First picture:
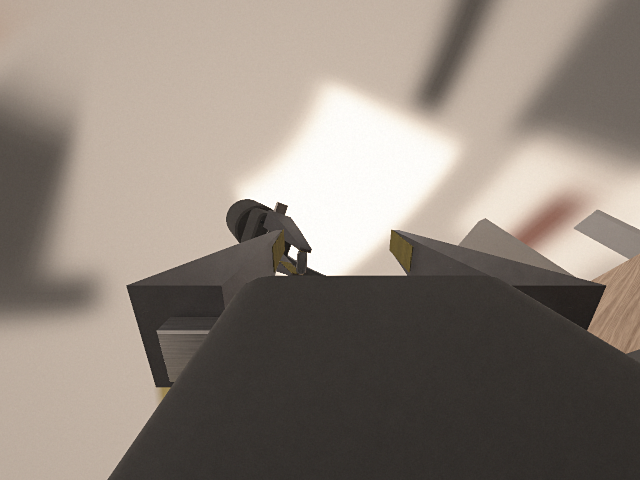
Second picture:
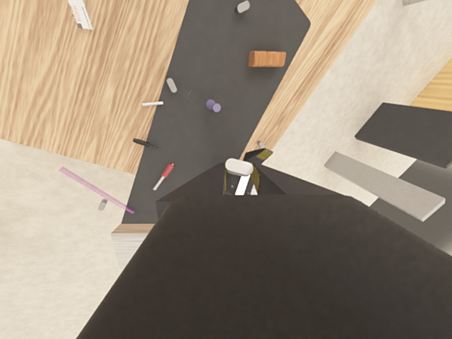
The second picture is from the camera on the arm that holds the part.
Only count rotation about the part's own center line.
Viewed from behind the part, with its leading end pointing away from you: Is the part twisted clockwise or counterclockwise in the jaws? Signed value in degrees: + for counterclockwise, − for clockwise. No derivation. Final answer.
-15

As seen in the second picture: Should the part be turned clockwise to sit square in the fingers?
No
